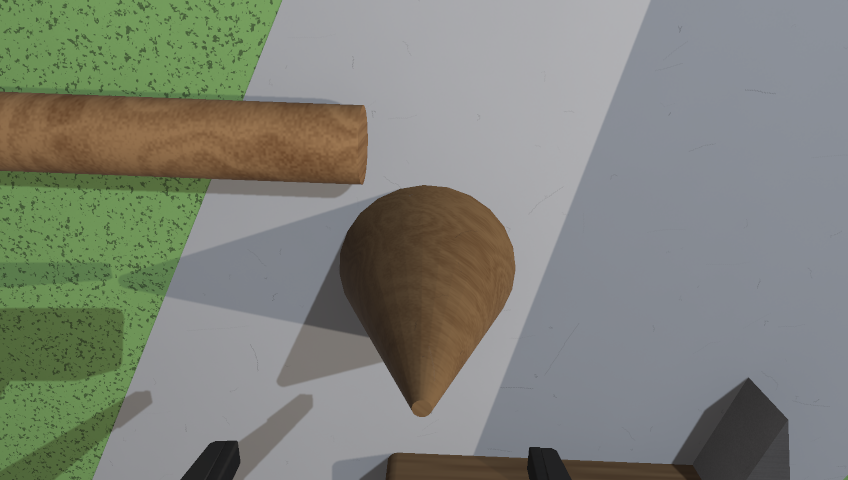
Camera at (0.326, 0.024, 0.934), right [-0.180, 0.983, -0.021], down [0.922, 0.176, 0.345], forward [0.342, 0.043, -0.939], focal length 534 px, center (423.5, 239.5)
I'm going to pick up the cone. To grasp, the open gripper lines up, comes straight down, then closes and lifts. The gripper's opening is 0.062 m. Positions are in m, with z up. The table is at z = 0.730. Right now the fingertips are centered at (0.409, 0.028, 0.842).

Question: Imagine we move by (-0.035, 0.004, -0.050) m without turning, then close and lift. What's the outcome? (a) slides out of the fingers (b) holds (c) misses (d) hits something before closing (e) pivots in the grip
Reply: c

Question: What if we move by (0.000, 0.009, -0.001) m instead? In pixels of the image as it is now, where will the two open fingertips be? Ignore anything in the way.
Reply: (282, 454) and (567, 460)

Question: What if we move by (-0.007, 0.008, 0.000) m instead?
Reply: (279, 430) and (572, 436)
